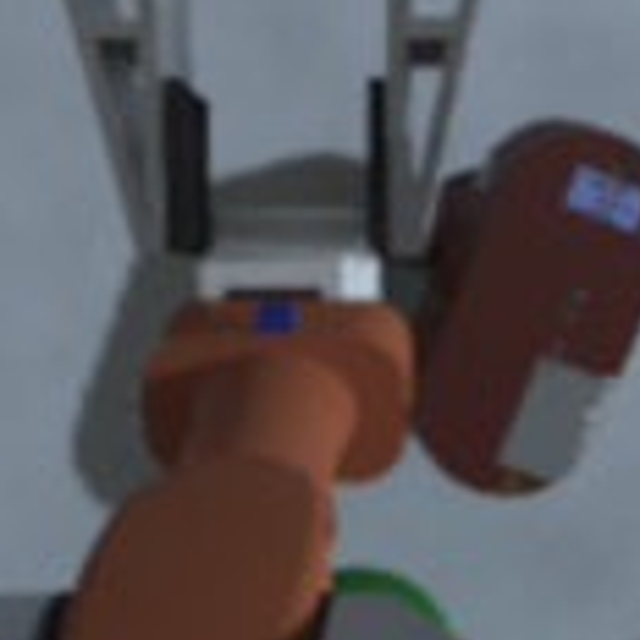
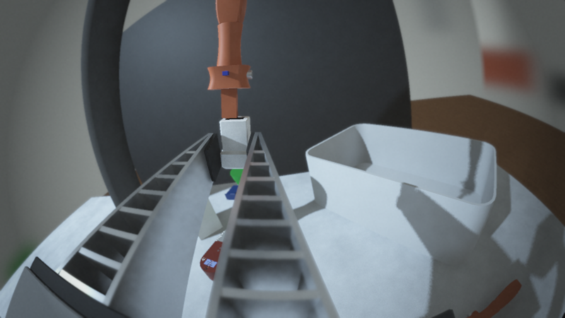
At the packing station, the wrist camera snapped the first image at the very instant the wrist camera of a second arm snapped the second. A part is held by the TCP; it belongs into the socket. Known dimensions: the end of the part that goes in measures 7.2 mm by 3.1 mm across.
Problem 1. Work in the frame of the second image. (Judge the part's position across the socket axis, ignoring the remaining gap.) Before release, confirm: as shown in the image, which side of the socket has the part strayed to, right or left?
Left

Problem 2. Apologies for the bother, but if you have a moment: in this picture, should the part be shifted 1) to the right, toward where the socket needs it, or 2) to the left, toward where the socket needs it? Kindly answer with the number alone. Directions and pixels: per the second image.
1

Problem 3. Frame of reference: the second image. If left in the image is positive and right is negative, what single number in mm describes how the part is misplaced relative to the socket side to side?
+2.4 mm

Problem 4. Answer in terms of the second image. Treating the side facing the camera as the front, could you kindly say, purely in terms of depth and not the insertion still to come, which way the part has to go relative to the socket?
Toward the front

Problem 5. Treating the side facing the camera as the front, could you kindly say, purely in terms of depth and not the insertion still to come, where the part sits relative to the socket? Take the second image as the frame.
Behind it

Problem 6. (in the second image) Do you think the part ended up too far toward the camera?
No

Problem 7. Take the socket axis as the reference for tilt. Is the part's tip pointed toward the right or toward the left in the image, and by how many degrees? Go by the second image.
Toward the left, 2°

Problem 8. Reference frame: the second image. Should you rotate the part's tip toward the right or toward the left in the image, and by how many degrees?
Toward the right, 2°

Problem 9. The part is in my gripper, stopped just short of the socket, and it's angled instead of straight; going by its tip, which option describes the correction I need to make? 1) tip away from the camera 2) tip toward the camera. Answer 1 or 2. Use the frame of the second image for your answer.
1

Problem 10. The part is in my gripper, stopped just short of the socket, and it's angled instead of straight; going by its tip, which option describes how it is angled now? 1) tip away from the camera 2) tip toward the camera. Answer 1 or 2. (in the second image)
2

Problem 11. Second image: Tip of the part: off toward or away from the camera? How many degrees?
Toward, 6°
